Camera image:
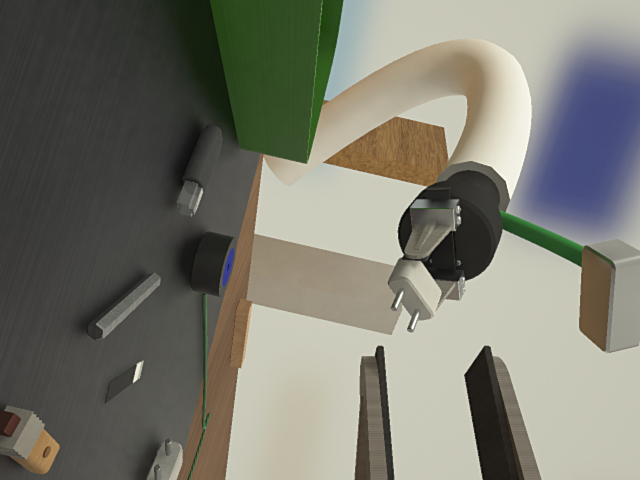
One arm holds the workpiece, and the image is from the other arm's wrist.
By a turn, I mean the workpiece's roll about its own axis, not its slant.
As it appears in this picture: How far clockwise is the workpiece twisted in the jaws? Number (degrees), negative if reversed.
-22.2
